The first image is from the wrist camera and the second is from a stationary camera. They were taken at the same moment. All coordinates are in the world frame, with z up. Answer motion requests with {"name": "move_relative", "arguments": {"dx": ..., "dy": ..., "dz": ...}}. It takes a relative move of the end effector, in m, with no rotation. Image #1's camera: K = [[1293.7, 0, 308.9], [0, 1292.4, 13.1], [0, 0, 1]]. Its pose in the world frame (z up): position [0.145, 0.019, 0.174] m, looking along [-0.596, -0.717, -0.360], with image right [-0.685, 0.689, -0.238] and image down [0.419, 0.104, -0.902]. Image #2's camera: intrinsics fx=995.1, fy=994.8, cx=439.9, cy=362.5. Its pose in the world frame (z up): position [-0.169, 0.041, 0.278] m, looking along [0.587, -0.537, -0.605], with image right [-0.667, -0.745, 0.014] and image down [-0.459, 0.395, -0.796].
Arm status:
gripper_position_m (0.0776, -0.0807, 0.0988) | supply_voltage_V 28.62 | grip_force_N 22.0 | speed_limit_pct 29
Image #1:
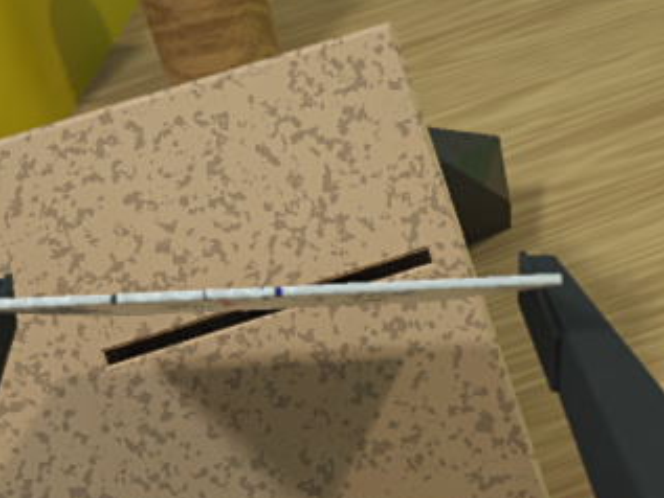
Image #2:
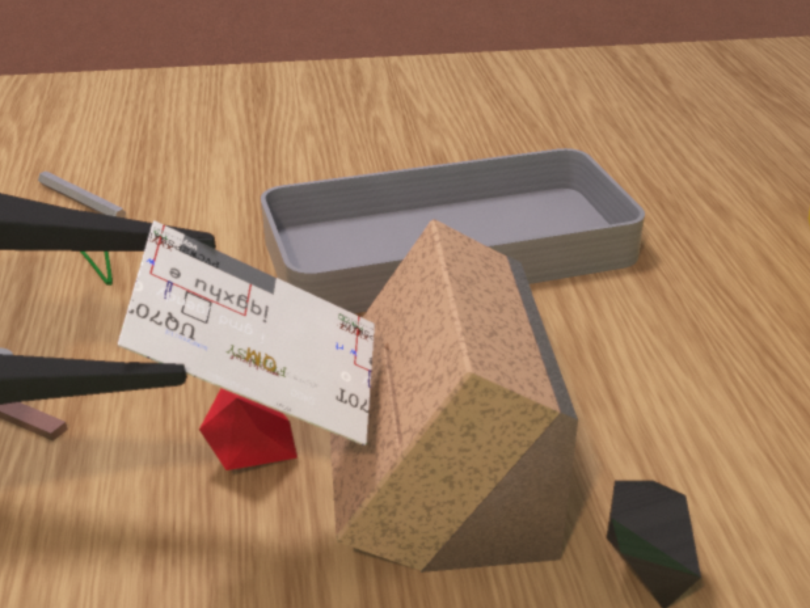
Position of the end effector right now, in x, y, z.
(0.0776, -0.0807, 0.0988)
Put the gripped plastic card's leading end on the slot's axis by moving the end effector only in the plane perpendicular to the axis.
{"name": "move_relative", "arguments": {"dx": 0.0001, "dy": 0.0001, "dz": -0.0002}}
